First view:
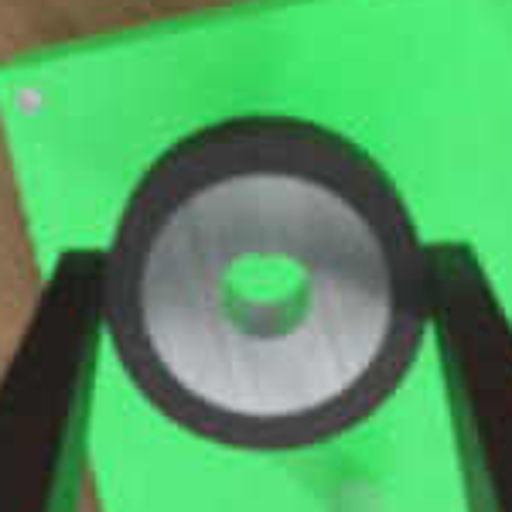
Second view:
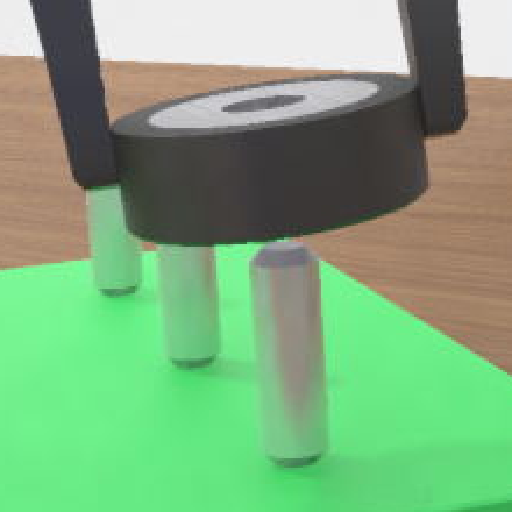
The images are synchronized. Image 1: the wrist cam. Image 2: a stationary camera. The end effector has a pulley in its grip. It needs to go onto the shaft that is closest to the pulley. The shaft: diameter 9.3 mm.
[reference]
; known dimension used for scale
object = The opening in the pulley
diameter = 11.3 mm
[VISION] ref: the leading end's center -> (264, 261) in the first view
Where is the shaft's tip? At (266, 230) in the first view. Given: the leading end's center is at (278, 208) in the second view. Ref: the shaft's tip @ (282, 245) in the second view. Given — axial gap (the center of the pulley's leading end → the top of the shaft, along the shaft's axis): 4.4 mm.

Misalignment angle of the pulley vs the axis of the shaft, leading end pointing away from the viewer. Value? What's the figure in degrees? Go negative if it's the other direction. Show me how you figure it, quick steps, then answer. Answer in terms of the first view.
If it were straight, the pulley would be seen about 18° from end-on
It's seen about 17° from end-on
Its tail end leans 18 - 17 = 1° toward the viewer, so its leading end points away from the viewer
=> 1

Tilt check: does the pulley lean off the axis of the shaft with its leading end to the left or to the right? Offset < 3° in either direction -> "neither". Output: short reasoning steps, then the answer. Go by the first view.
Leading end at (264, 261)
10 mm back along its center line: (265, 285)
If it were straight, that would be at (259, 285)
The difference has a component of 6.2 px to the right
At about 7.94 px/mm, that's 6.2 / 7.94 = 0.8 mm
Its tail end leans asin(0.8 / 10) = 5° that way, so its leading end points to the left
=> left

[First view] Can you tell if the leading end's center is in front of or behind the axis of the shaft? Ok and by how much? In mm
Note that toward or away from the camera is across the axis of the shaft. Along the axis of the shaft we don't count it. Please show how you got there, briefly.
The first view: leading end at (264, 261), shaft at (266, 230)
The second view: leading end at (278, 208), shaft at (282, 245)
Let g be the gap along the axis, d the offset away from the first view's camera, and s the offset to the right in the first view
s ≈ 0.8 mm
In the first view it looks 4.1 mm out along the axis: 0.29 g + 0.96 d - 0.01 s = 4.1
In the second view it looks 5.0 mm out along the axis: 0.98 g + 0.21 d + 0.04 s = 5.0
Solving: g = 4.4 mm, d = 2.9 mm
=> behind, 2.9 mm
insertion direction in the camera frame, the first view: [0.12, -0.14, 0.98]
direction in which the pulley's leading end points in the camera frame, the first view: [0.04, -0.14, 0.99]
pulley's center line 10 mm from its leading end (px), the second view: (267, 134)
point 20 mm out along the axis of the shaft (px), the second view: (273, 95)
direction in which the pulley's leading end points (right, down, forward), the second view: [0.14, 0.98, 0.16]
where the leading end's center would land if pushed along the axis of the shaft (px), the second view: (280, 241)
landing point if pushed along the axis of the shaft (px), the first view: (267, 251)

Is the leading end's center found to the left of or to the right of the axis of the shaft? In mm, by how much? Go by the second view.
left, 0.3 mm
